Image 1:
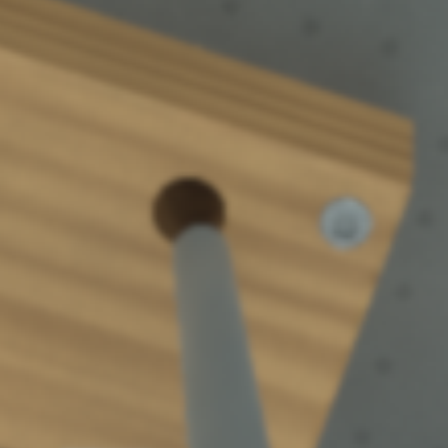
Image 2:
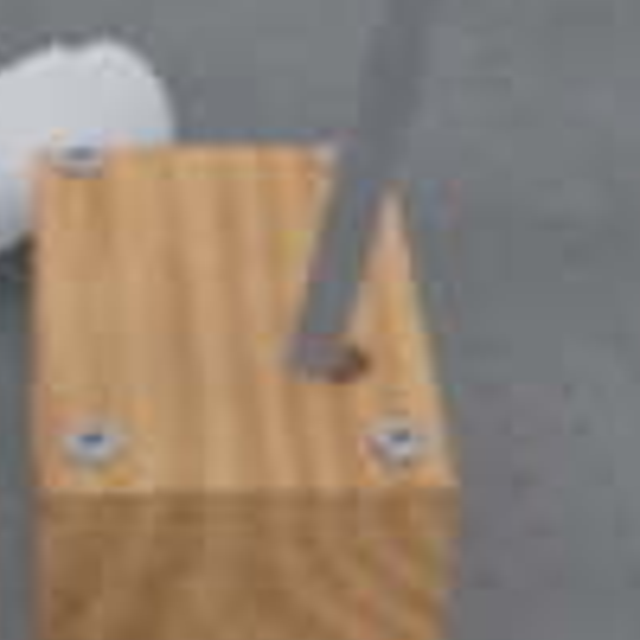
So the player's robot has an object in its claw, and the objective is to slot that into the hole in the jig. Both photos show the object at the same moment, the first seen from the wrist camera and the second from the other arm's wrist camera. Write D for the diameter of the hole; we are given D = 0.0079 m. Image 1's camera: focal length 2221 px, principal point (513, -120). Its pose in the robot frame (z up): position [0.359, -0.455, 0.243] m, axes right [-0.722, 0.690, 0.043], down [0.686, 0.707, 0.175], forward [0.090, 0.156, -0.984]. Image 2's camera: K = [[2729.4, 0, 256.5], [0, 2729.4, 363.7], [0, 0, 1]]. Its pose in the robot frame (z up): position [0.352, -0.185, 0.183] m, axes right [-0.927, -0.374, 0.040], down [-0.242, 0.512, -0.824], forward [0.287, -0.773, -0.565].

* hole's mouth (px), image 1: (189, 212)
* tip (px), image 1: (201, 254)
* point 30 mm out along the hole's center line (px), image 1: (156, 316)
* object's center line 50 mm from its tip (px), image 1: (219, 384)
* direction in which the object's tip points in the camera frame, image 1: [-0.17, -0.05, 0.98]
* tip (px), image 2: (311, 362)
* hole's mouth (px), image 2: (339, 362)
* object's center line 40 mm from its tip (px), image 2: (399, 48)
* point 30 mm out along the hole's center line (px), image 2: (356, 119)
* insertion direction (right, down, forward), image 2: [-0.04, 0.82, 0.57]
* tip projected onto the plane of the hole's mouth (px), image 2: (310, 376)
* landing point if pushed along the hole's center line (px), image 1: (202, 248)
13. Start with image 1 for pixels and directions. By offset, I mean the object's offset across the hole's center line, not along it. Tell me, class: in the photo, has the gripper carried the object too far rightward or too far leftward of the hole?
It has carried it too far rightward.
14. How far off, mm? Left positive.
-2.4 mm
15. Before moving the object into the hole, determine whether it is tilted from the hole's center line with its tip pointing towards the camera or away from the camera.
away
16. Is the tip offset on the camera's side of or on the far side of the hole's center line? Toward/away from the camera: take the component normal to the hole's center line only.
far side
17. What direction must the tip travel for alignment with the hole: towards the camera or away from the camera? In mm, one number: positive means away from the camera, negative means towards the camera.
-3.4
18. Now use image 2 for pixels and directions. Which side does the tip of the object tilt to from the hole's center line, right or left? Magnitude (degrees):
left, 10°
